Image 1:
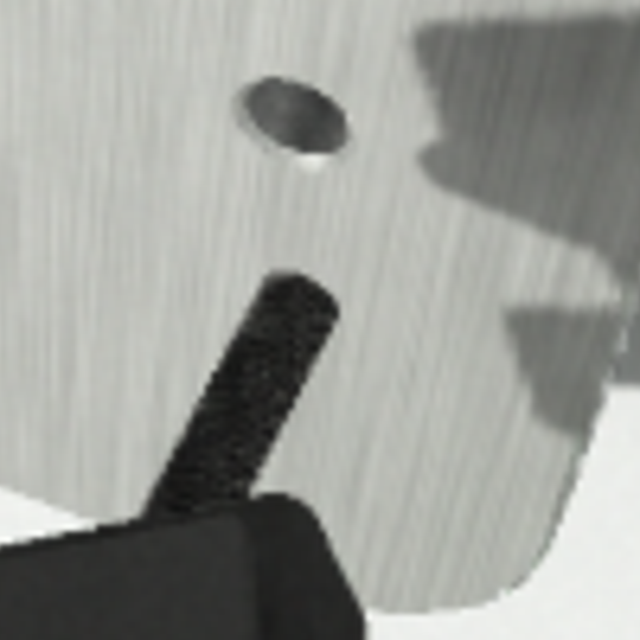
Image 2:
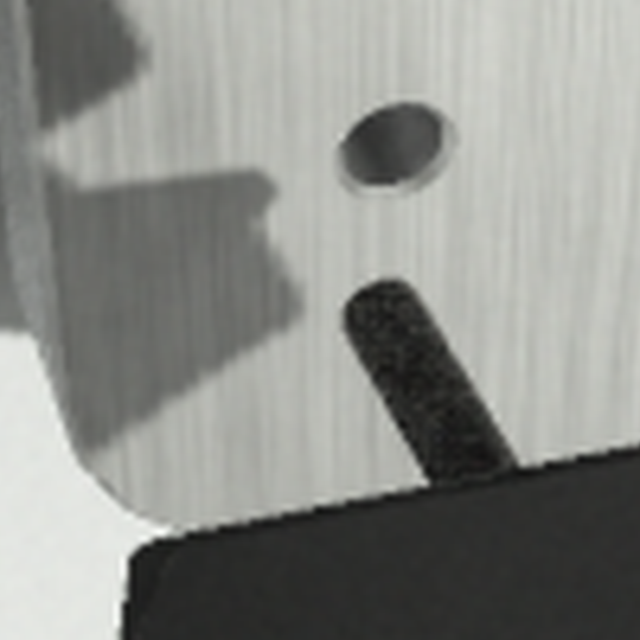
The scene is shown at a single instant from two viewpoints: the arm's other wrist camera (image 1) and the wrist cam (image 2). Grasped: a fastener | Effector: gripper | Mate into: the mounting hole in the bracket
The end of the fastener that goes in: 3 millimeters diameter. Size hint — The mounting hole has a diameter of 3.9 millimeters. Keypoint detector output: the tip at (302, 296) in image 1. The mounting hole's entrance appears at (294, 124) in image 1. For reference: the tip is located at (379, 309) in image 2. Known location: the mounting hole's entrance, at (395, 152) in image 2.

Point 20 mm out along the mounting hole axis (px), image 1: (77, 576)
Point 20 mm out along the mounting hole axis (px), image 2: (585, 543)
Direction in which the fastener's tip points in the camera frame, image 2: [-0.42, -0.61, 0.67]
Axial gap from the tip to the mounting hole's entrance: 7.2 mm
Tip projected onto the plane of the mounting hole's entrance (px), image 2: (319, 178)
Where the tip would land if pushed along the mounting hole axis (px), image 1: (372, 142)
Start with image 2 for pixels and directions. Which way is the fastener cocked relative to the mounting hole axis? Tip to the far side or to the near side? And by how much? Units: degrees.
2.5° to the far side
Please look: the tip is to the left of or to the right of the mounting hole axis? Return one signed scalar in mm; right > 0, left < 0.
-2.9
